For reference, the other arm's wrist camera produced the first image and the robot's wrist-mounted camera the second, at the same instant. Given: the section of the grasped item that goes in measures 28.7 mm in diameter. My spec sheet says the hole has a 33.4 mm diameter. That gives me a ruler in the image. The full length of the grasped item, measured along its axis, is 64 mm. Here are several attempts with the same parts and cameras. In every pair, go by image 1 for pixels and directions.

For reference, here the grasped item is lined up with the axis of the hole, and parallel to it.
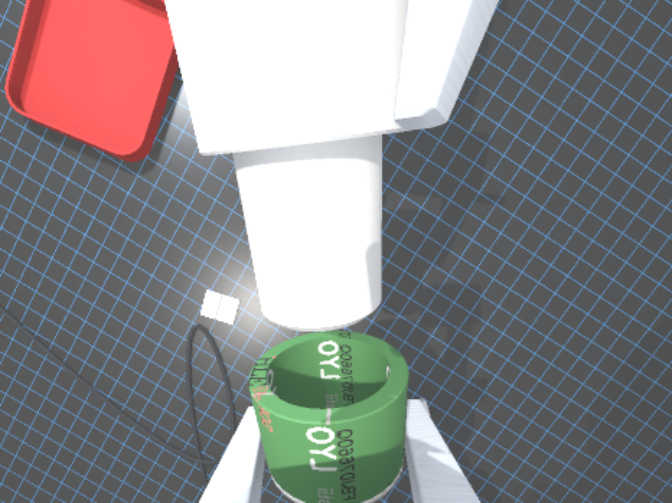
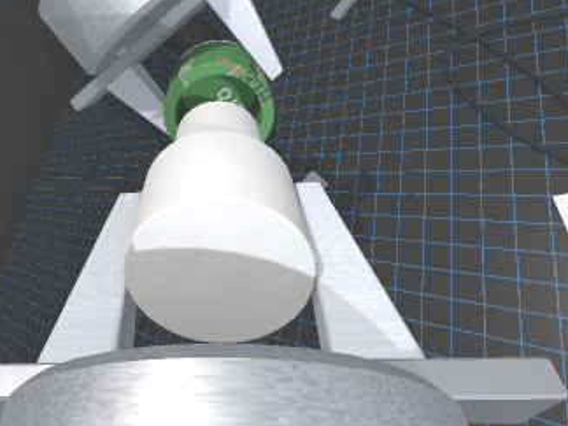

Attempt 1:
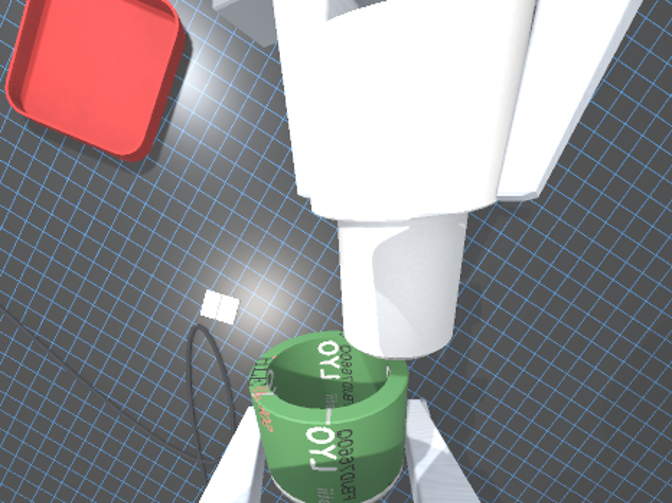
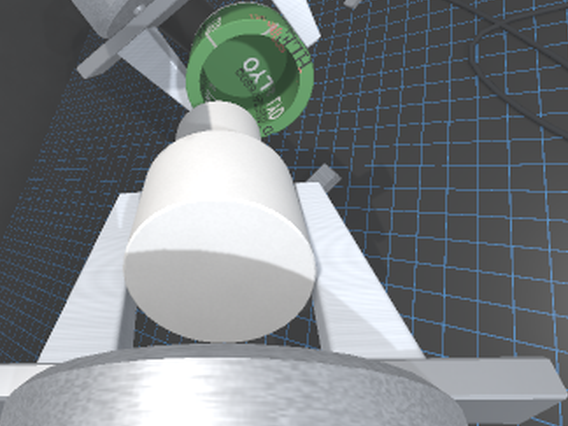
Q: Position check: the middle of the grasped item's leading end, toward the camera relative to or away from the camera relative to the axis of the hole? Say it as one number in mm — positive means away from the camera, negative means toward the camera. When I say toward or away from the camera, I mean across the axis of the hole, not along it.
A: 9
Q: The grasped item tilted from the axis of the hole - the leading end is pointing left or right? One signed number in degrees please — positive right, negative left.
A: 0
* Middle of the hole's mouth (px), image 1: (326, 367)
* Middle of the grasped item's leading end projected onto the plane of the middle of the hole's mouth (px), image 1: (395, 348)
